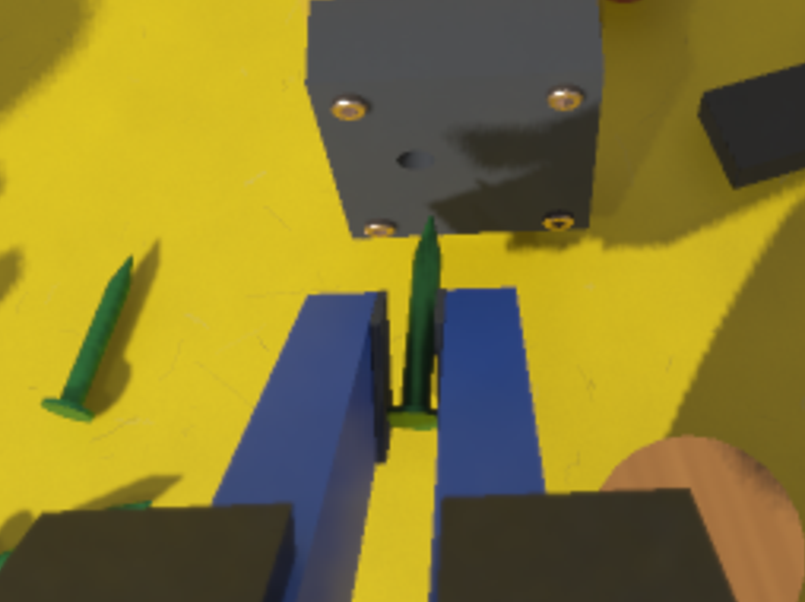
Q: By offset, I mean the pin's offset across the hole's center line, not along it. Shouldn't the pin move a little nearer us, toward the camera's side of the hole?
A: No
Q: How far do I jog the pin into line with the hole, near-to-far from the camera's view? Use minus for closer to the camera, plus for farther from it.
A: +1.9 mm
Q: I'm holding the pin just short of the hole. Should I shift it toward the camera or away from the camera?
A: I should shift it away from the camera.
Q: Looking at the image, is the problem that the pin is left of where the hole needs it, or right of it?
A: It's right of it.
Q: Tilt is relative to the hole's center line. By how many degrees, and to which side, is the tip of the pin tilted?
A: 5° to the right
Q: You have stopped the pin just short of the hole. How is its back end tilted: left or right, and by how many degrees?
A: Left, 5°
